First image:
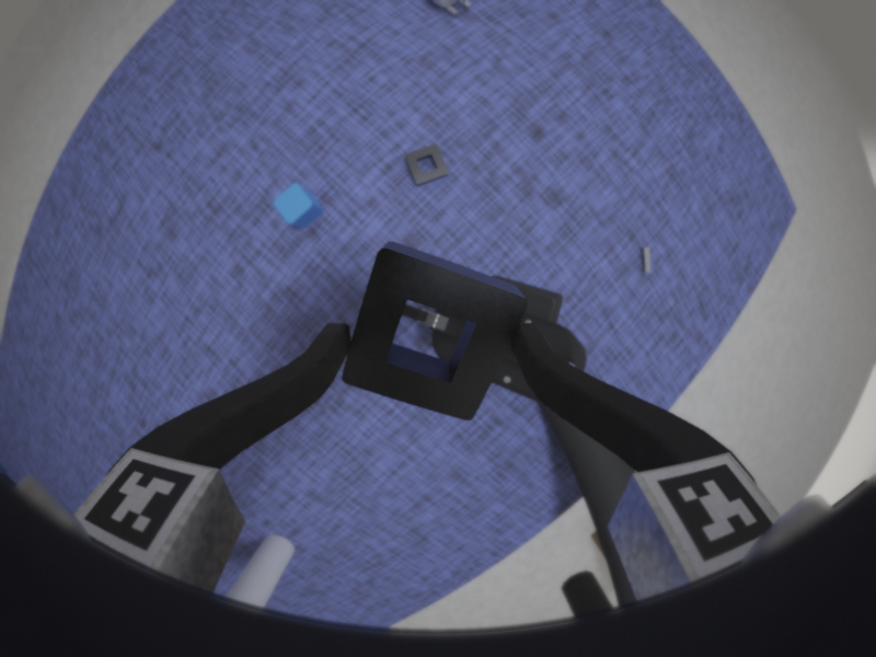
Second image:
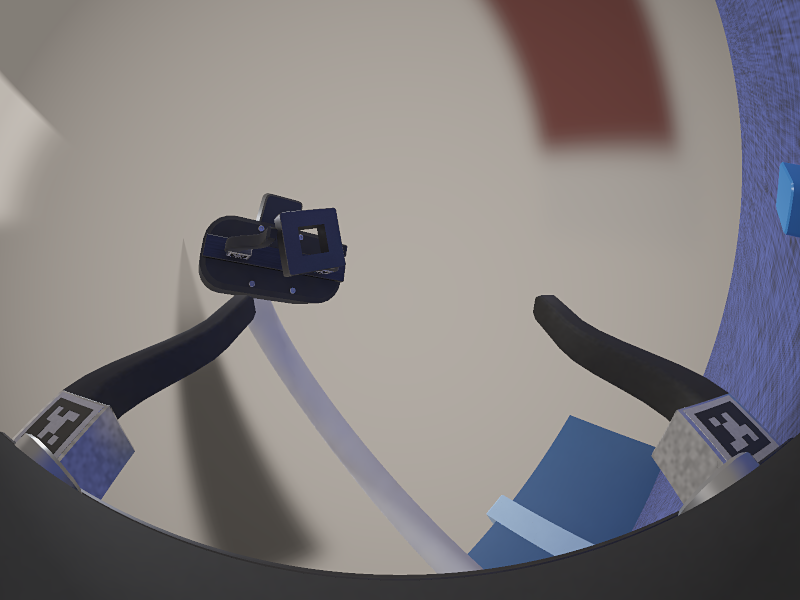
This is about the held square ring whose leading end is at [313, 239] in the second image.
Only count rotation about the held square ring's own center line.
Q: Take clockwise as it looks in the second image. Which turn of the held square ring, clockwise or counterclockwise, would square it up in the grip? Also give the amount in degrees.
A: Clockwise, 20°
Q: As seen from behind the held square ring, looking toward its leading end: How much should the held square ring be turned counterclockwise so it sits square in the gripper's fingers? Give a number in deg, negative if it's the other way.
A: 20
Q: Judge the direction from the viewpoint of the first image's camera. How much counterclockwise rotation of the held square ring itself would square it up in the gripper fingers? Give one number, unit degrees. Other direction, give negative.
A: 20
